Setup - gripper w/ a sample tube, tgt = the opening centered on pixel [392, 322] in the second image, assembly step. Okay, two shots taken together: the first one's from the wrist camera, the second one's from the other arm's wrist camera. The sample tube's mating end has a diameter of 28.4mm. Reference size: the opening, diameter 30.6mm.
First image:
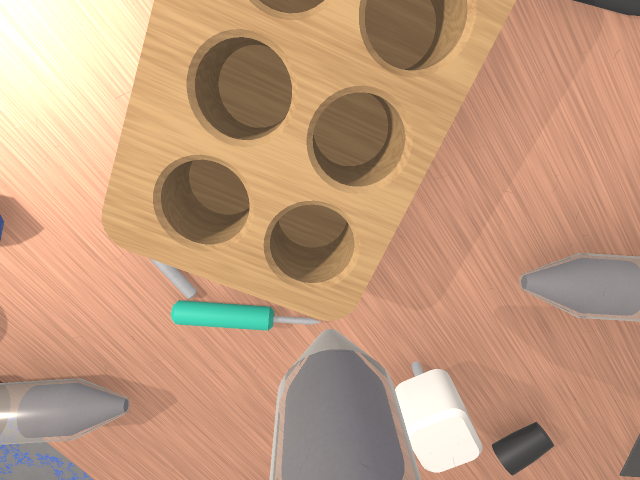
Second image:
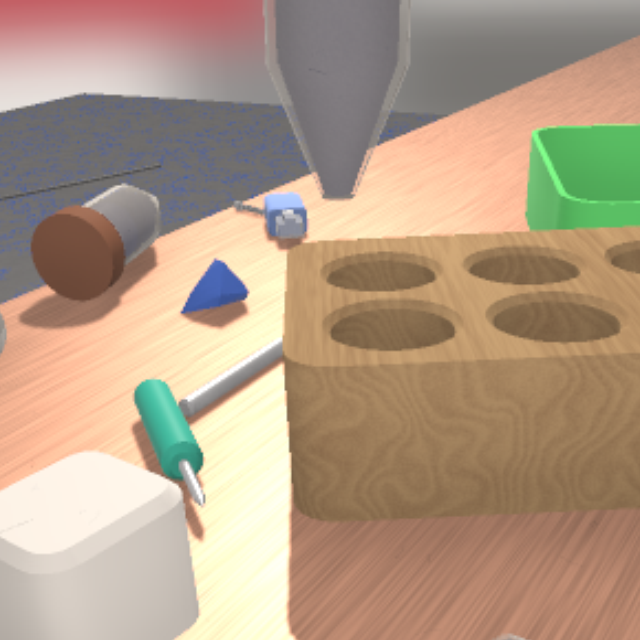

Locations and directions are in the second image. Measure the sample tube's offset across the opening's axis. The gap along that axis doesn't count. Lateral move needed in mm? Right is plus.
11.9 mm
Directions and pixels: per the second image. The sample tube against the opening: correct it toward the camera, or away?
away
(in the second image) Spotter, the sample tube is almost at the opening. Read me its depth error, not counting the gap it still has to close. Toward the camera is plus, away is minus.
+11.9 mm
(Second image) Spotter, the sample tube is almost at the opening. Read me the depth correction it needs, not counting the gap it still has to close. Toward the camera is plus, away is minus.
-11.9 mm
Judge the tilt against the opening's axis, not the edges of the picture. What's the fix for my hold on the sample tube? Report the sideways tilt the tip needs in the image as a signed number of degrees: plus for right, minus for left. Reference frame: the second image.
1.9°
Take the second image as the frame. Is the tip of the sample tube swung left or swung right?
It's swung left.
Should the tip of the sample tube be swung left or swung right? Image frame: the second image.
It should be swung right.
